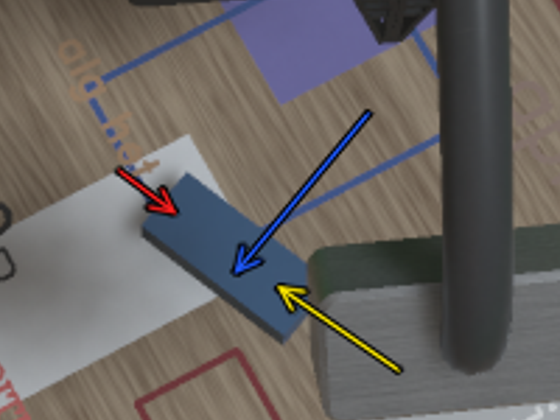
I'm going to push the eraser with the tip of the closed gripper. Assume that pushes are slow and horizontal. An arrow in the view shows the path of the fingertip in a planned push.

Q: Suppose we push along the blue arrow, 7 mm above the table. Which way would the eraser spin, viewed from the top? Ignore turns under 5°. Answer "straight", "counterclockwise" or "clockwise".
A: clockwise
